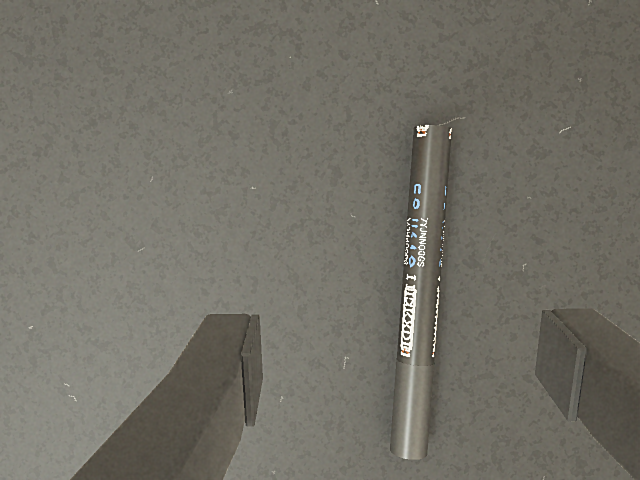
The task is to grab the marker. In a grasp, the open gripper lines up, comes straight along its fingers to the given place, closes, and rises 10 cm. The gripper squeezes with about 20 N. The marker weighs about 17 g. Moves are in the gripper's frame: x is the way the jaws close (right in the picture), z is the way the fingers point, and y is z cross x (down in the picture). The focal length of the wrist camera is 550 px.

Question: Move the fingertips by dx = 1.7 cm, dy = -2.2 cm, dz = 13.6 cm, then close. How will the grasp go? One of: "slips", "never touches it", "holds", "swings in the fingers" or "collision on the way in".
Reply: holds

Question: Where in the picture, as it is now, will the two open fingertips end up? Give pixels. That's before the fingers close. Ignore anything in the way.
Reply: (330, 144) and (460, 142)

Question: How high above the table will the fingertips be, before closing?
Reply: 0.9 cm

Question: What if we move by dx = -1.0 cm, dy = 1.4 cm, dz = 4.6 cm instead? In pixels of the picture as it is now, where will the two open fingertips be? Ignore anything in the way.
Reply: (245, 312) and (437, 309)

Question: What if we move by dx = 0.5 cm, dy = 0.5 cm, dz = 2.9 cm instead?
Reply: (293, 308) and (511, 304)
